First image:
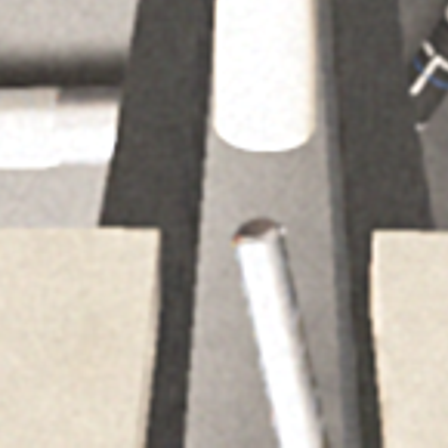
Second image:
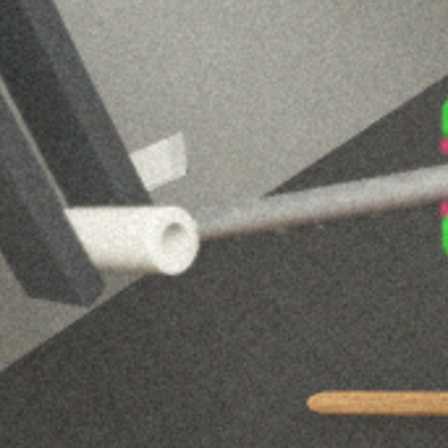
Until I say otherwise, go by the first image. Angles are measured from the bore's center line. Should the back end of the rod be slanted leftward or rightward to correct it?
It should be slanted leftward.
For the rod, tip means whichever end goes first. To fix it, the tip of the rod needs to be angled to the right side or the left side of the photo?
It needs to be angled to the right side.
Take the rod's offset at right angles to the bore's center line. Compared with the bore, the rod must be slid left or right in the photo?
Right
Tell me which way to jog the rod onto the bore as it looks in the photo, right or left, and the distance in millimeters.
Right, 0.7 millimeters
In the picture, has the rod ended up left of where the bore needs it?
Yes
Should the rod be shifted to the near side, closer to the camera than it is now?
No
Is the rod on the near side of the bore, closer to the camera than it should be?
Yes
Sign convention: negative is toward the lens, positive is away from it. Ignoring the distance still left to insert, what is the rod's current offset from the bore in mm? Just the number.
-2.7
